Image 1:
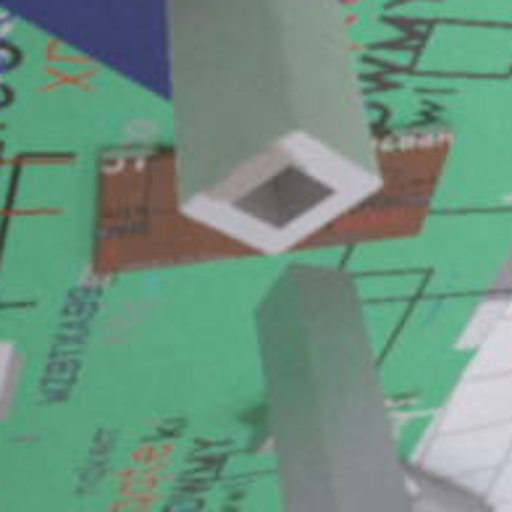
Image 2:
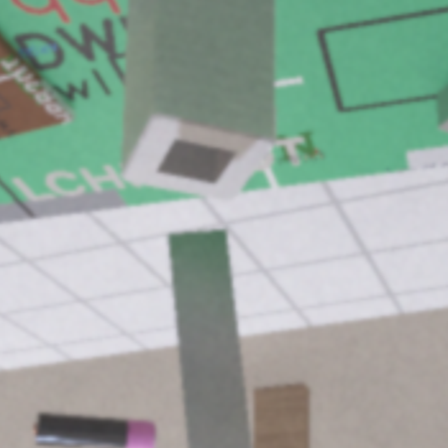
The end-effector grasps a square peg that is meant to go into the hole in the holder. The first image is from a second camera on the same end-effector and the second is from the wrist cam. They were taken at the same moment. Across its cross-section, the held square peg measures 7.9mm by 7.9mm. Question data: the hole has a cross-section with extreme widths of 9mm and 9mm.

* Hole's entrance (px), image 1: (284, 198)
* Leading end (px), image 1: (303, 290)
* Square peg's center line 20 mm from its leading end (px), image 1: (338, 463)
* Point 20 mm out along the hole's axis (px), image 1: (308, 356)
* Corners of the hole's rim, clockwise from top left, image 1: (229, 205), (290, 164), (338, 191), (279, 230)
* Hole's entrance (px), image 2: (195, 162)
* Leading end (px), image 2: (197, 245)
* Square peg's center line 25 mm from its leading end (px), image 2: (215, 417)
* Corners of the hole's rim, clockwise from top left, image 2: (174, 138), (237, 152), (215, 184), (155, 172)
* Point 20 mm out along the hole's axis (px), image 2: (193, 295)
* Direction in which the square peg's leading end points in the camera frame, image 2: [-0.10, -0.96, 0.27]
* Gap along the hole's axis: 12.5 mm
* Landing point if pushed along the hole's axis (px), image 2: (199, 163)
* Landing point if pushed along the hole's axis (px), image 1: (289, 196)

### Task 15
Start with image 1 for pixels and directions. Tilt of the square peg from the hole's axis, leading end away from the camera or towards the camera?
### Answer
Away

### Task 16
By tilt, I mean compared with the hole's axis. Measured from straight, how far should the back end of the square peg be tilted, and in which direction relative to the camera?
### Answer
7°, away from the camera

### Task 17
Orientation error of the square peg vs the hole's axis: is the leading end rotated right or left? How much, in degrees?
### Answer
Left, 2°

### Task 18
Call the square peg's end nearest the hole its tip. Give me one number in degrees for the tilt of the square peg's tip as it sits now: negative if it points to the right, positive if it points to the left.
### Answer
+2°

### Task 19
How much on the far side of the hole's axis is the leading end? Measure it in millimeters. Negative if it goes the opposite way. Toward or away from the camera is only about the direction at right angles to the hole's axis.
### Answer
-0.2

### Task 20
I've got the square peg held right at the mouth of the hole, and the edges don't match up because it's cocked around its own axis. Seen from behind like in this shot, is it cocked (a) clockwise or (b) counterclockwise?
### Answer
b

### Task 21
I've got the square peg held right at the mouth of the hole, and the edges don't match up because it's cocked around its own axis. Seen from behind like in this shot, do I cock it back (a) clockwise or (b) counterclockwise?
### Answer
a

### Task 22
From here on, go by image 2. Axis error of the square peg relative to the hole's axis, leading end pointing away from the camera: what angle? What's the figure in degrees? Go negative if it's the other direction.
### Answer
2

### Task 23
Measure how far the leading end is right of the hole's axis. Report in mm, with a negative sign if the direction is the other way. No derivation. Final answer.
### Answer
0.5
